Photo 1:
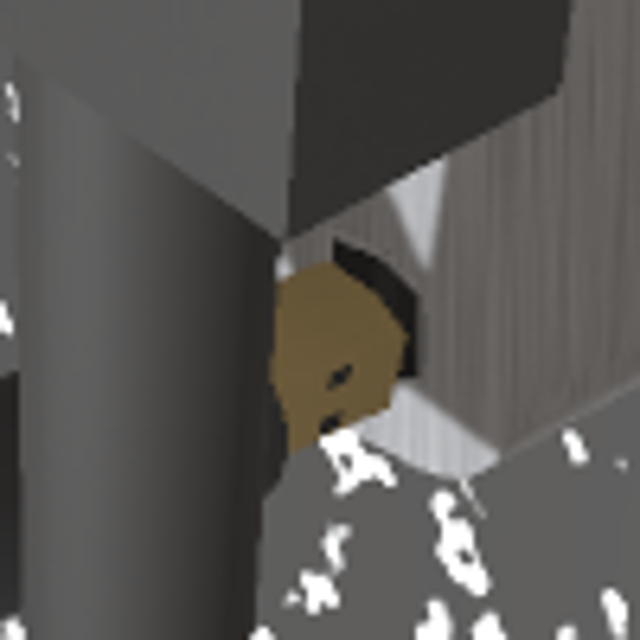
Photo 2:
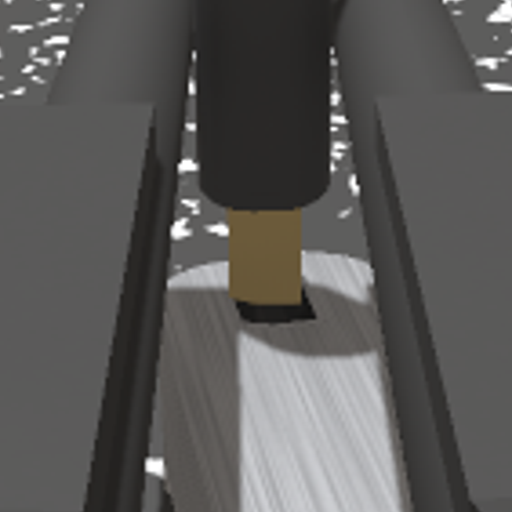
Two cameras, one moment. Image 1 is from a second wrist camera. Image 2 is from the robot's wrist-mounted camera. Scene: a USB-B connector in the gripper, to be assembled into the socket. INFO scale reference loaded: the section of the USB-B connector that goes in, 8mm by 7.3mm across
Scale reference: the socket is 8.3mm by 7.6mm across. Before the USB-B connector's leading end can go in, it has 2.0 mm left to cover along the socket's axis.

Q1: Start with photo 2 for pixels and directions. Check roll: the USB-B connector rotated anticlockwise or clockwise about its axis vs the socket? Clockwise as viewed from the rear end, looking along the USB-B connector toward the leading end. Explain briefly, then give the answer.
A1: Across its leading end, its midline runs from (229, 284) to (300, 283)
Matched to the socket, that would run from (230, 288) to (299, 279)
So it's rolled about 11° clockwise
Final answer: clockwise
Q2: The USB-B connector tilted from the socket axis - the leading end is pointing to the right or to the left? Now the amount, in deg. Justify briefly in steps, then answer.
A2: Leading end at (265, 284)
30 mm back along its center line: (262, 23)
If it were straight, that would be at (261, 18)
The difference has a component of 0.8 px to the right
At about 10.46 px/mm, that's 0.8 / 10.46 = 0.1 mm
Its rear end leans asin(0.1 / 30) = 0° that way
Final answer: 0 degrees
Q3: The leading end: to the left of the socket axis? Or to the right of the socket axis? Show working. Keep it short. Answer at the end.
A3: Leading end at (265, 284), socket at (272, 303)
Gap along the axis ≈ 2.0 mm
Pushed straight in, it lands at (265, 300)
Its miss has a component of 7.4 px to the left
Scale that way ≈ 9.67 px/mm
Offset = 7.4 / 9.67 = 0.8 mm
Final answer: left
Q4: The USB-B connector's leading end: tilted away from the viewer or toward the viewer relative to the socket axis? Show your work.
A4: Leading end at (265, 284)
30 mm back along its center line: (262, 23)
If it were straight, that would be at (261, 18)
The difference has a component of 5.4 px toward the viewer
At about 3.84 px/mm, that's 5.4 / 3.84 = 1.4 mm
Its rear end leans asin(1.4 / 30) = 3° that way, so its leading end points away from the viewer
Final answer: away
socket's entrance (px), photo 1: (376, 315)
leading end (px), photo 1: (360, 340)
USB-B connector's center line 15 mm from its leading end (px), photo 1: (179, 418)
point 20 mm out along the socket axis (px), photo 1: (132, 431)
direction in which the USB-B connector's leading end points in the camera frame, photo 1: [0.77, -0.33, 0.54]
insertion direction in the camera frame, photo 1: [0.78, -0.37, 0.51]
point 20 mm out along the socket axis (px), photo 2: (271, 132)
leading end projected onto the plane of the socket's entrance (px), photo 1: (383, 329)
